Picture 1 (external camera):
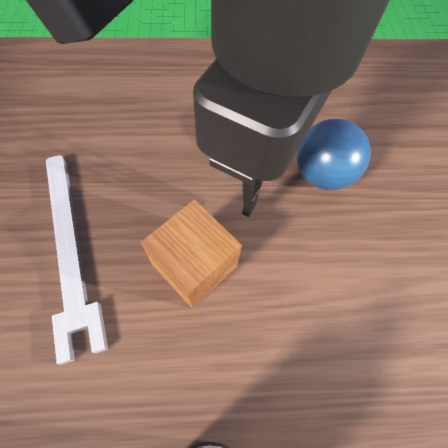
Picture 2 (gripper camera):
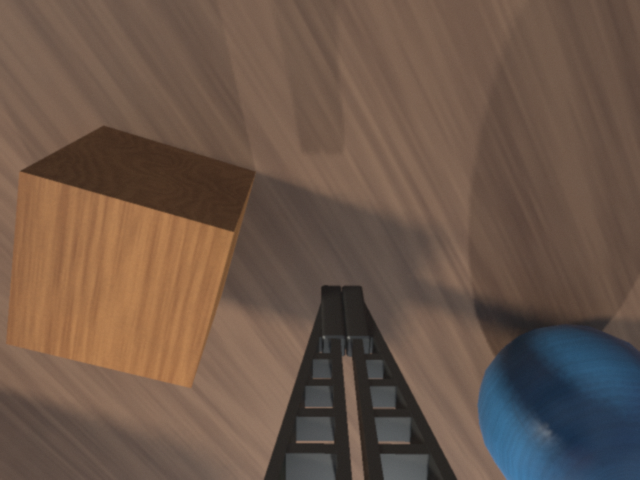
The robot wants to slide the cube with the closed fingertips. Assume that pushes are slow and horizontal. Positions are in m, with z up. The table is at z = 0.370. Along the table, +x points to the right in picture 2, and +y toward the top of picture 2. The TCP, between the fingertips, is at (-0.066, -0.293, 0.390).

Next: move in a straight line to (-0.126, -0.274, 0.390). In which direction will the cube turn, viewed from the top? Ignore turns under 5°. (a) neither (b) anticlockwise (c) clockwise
a

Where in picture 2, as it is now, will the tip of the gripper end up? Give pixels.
(151, 242)
